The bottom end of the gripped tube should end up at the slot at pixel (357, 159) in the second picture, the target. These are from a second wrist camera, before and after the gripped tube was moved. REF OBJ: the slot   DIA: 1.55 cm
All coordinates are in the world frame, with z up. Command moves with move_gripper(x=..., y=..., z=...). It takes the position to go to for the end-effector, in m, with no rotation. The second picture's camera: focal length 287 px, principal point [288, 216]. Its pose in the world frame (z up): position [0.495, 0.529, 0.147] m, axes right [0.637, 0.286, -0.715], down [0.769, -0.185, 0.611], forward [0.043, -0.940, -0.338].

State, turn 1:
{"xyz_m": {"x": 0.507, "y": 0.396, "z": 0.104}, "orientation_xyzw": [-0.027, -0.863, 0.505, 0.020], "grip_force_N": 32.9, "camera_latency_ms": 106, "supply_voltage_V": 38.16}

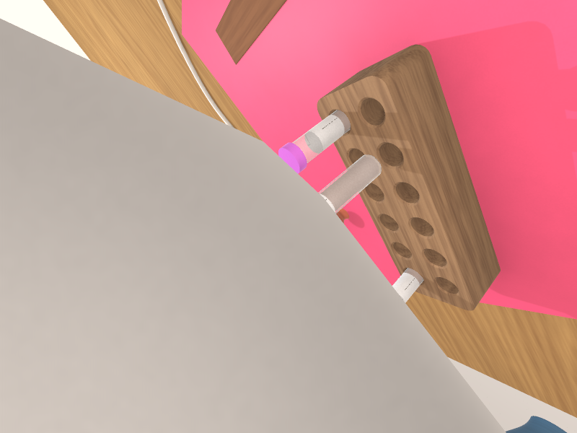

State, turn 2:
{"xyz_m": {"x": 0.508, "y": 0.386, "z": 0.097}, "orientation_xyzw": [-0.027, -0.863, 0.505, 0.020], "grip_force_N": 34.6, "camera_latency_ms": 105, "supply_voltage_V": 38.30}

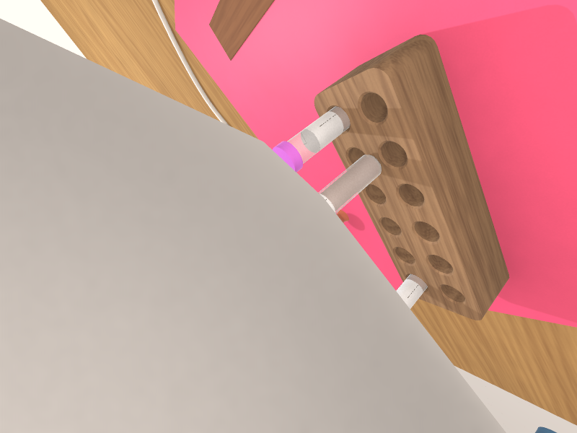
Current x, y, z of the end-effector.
{"x": 0.508, "y": 0.386, "z": 0.097}

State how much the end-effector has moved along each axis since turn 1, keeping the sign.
{"x": 0.001, "y": -0.010, "z": -0.007}

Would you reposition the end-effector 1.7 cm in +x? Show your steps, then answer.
Now at {"x": 0.508, "y": 0.386, "z": 0.097}
Move by {"x": 0.017, "y": 0.000, "z": 0.000}
x: 0.508 + 0.017 = 0.525
y: 0.386 + 0.000 = 0.386
z: 0.097 + 0.000 = 0.097
Answer: move_gripper(x=0.525, y=0.386, z=0.097)

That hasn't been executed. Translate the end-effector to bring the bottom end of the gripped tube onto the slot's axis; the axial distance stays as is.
move_gripper(x=0.501, y=0.376, z=0.097)
